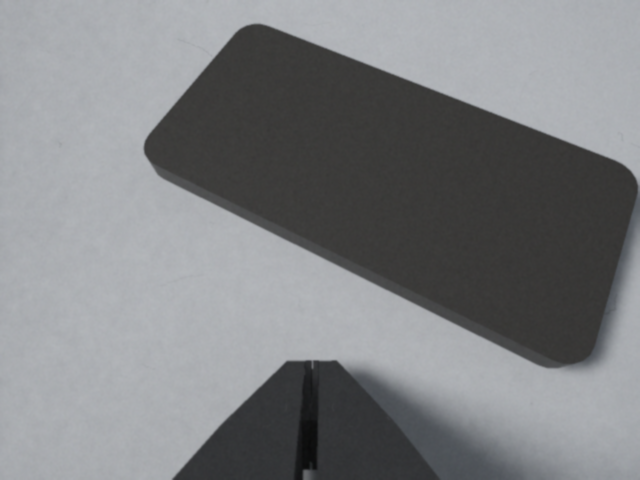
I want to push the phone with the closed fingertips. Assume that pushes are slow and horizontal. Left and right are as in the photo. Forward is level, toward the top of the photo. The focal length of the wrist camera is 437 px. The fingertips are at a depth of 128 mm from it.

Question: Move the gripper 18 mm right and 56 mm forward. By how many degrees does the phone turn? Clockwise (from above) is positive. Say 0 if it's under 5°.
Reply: 0
